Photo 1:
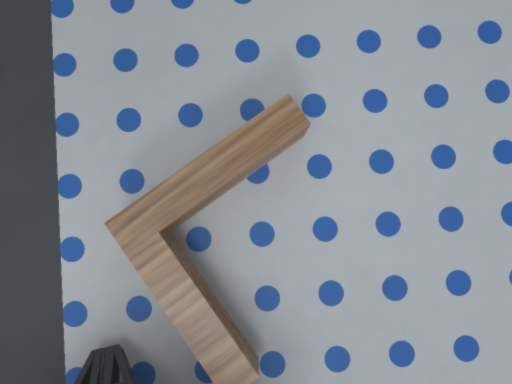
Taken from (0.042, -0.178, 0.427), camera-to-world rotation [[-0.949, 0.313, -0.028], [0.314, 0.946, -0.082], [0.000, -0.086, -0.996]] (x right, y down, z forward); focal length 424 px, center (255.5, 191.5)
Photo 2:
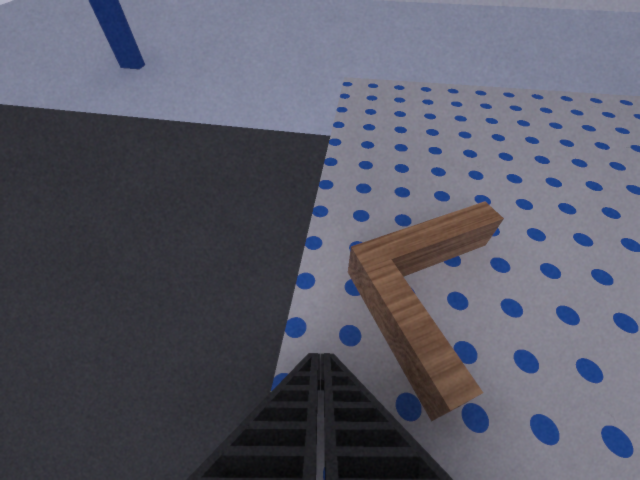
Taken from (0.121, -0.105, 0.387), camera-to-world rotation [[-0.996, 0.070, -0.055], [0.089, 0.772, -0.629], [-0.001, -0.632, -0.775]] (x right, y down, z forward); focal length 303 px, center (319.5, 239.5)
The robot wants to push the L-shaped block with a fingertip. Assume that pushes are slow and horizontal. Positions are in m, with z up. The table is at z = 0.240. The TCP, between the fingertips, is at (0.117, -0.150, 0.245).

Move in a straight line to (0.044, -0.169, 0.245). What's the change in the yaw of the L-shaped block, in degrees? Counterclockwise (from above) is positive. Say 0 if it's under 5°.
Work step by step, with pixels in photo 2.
The push goes from (320, 358) to (459, 307).
In photo 2, it goes mostly right.
The center of mass is at (418, 279). Projected to the push's height, it's at (415, 286).
The push's line passes below the center of mass.
Pushing right, below the center of mass, turns it counterclockwise.
Answer: 39
